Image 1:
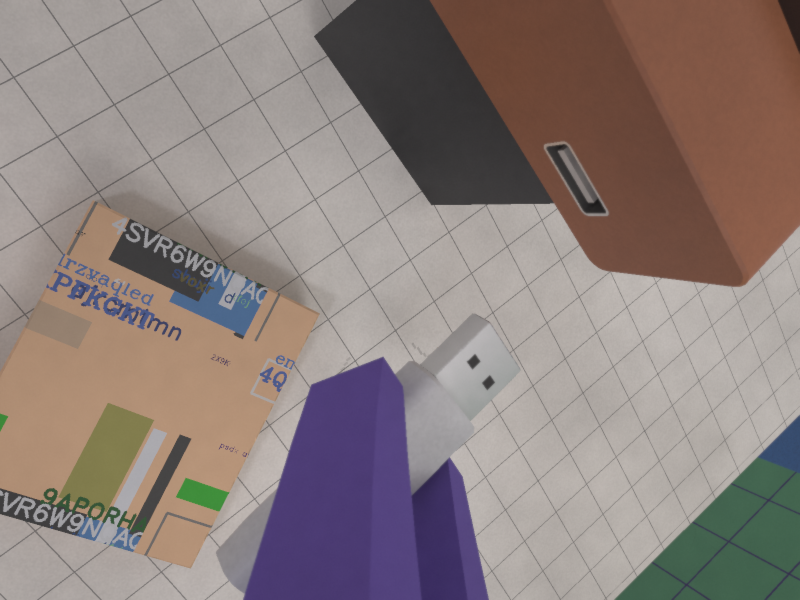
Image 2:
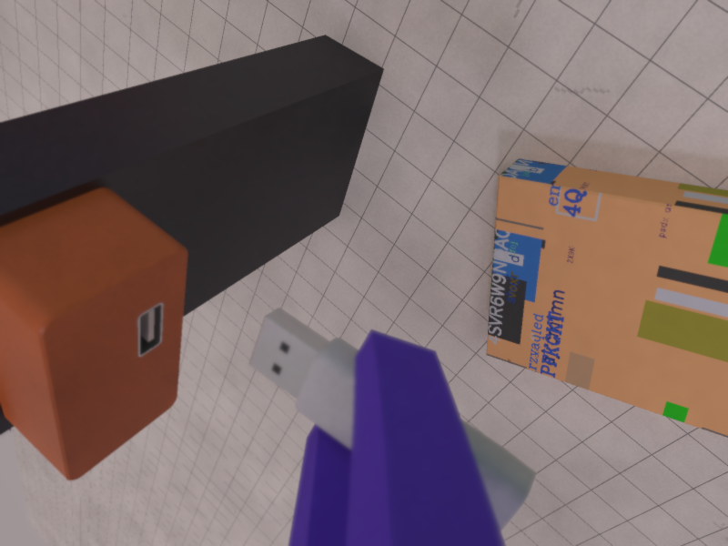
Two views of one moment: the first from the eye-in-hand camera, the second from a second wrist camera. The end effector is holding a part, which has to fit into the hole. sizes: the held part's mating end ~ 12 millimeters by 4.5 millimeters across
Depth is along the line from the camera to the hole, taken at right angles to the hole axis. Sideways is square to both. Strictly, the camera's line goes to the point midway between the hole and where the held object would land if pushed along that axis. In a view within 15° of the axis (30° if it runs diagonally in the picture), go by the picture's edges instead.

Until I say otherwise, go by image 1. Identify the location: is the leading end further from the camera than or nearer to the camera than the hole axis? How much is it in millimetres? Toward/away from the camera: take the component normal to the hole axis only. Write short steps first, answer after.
Image 1: leading end at (497, 341), hole at (576, 180)
Image 2: leading end at (263, 336), hole at (150, 330)
Let g be the gap along the axis, d the offset away from image 1's camera, and s the offset downward in image 1
s ≈ 9.4 mm
In image 1 it looks 25.3 mm out along the axis: 0.86 g + 0.51 d - 0.03 s = 25.3
In image 2 it looks -12.1 mm across the axis (down is positive): -1.0 d = -12.1
Solving: g = 22.6 mm, d = 12.1 mm
Final answer: 12.1 mm further

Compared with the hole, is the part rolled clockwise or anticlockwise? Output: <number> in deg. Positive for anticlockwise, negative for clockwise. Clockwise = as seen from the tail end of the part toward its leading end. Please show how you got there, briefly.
Across its leading end, its midline runs from (481, 316) to (513, 365)
Matched to the hole, that would run from (477, 314) to (517, 367)
So it's rolled about 12° clockwise
Final answer: -12

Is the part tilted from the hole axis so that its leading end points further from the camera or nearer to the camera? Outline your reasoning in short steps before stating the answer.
Leading end at (497, 341)
10 mm back along its center line: (453, 385)
If it were straight, that would be at (453, 385)
The difference has a component of 0.7 px further from the camera
At about 1.31 px/mm, that's 0.7 / 1.31 = 0.5 mm
Its tail end leans asin(0.5 / 10) = 3° that way, so its leading end points nearer to the camera
Final answer: nearer
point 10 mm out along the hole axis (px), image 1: (531, 222)
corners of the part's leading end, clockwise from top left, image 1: (473, 311), (490, 321), (522, 370), (504, 359)
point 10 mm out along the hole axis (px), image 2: (184, 359)
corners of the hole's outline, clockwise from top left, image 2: (139, 316), (161, 303), (160, 342), (139, 355)
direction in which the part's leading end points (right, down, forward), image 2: [-0.82, -0.52, 0.25]
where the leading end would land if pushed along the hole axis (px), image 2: (177, 268)
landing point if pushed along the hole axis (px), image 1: (591, 249)

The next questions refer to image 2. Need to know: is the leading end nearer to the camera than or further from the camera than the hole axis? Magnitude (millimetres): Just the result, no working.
8.7 mm nearer

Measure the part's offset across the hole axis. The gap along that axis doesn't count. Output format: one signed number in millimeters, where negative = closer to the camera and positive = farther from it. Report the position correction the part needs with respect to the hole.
8.7

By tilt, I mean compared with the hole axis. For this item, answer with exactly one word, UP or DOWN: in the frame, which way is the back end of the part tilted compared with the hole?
UP
